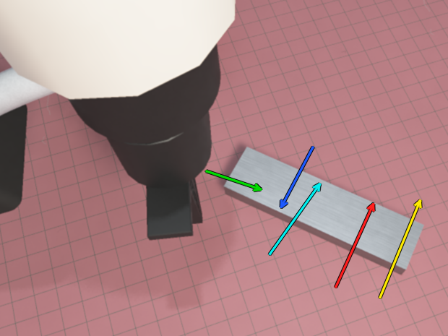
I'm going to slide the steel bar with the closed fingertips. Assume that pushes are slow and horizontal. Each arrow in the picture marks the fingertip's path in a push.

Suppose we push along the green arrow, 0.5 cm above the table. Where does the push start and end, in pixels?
From (206, 171) to (260, 189)

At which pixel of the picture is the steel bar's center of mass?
(321, 209)

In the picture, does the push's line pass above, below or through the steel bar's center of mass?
Through it

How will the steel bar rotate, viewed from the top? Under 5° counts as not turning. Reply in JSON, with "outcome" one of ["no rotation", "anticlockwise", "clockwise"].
{"outcome": "no rotation"}
